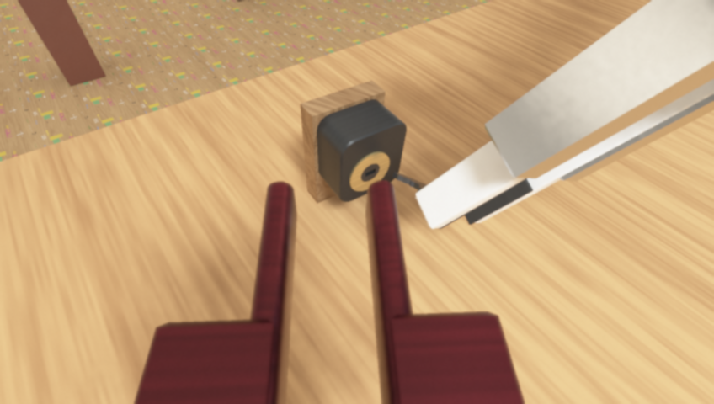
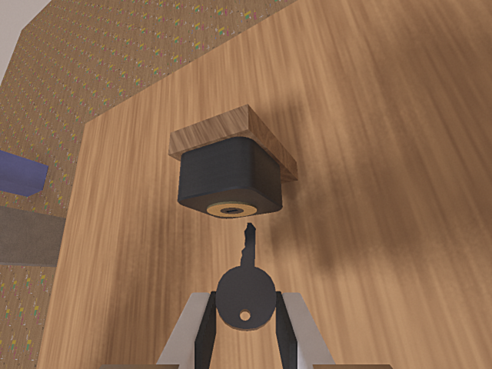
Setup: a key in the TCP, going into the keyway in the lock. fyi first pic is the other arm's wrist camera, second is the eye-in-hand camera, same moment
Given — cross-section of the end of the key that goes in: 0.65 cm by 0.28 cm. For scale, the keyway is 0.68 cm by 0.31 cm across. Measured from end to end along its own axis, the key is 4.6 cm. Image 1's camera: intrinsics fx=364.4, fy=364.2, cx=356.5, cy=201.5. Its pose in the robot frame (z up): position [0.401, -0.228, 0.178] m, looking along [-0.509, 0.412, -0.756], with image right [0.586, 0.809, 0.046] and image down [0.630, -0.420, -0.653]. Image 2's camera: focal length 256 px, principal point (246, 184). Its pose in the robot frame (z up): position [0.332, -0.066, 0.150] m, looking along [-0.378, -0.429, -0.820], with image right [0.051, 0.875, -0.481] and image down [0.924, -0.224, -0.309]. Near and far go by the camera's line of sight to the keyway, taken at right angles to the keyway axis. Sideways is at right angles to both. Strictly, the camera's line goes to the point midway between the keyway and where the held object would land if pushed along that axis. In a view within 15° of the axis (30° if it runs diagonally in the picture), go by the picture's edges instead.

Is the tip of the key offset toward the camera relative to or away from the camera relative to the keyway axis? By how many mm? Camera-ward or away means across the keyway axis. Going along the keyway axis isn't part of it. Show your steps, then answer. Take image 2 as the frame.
Image 2: tip at (249, 224), keyway at (232, 210)
Image 1: tip at (394, 174), keyway at (370, 172)
Let g be the gap along the axis, d the offset away from image 2's camera, and s the offset to the right in image 2
s ≈ 8.7 mm
In image 2 it looks 6.5 mm out along the axis: 0.96 g + 0.26 d - 0.01 s = 6.5
In image 1 it looks 8.7 mm across the axis (right is positive): -0.89 d + 0.46 s = 8.7
Solving: g = 8.3 mm, d = -5.3 mm
Answer: toward, 5.3 mm

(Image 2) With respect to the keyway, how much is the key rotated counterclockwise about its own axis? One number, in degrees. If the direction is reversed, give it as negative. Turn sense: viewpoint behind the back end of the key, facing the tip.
-29

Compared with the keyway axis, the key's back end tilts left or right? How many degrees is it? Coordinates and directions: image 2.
left, 4°

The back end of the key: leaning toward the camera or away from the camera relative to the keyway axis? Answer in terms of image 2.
toward

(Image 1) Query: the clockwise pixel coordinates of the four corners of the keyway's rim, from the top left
(365, 173), (375, 168), (375, 172), (365, 177)

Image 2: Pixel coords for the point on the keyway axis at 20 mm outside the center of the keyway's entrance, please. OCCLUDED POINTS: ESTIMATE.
(231, 250)

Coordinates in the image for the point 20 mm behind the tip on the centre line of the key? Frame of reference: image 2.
(247, 263)

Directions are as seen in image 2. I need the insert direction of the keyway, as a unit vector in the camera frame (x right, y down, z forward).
[-0.02, -0.93, 0.36]

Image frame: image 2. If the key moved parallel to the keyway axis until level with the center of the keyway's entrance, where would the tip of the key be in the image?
(248, 207)

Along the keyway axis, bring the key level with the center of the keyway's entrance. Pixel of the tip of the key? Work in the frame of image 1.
(385, 165)
